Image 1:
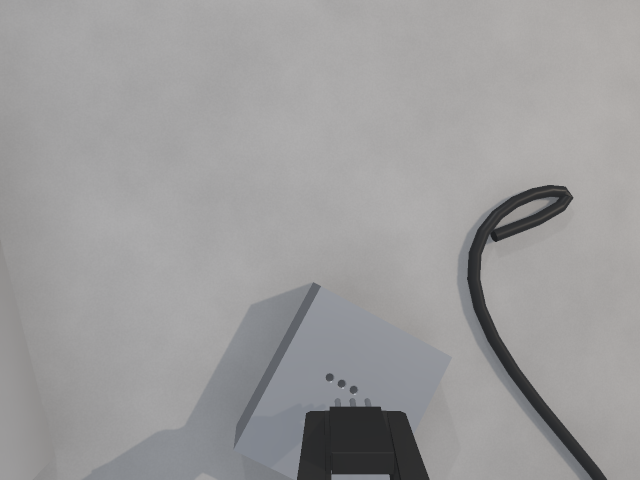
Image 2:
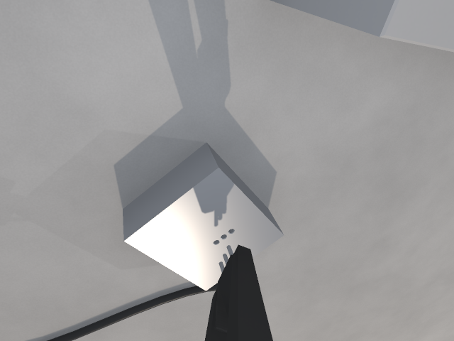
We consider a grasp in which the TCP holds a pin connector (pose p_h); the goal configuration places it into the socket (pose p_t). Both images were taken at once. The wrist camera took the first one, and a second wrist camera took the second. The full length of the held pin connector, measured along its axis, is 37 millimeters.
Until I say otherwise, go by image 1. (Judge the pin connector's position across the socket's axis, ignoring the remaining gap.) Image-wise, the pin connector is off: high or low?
Low
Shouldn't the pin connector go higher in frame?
Yes
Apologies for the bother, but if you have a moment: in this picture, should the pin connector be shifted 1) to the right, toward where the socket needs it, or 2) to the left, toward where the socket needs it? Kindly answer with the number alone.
2
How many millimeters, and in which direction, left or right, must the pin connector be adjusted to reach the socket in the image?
1.5 mm, left
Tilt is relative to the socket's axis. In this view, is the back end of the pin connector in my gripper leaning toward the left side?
Yes
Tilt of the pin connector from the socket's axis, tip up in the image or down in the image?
Up
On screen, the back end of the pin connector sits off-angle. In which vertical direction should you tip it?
Up
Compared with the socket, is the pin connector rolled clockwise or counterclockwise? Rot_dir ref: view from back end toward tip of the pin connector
Counterclockwise
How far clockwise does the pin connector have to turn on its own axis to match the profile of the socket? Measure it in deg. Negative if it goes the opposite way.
29
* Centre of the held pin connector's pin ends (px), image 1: [352, 400]
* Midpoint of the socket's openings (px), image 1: [341, 384]
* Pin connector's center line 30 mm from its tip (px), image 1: [360, 448]
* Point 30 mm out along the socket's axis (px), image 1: [360, 412]
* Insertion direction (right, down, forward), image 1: [-0.14, 0.03, 0.99]
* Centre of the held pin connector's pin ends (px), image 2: [224, 255]
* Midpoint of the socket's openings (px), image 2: [223, 236]
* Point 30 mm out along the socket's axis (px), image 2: [242, 283]
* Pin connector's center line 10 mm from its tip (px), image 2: [229, 268]
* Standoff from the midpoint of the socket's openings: 11.6 mm
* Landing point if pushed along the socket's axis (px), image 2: [218, 238]
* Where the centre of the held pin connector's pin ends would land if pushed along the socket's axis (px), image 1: [345, 390]
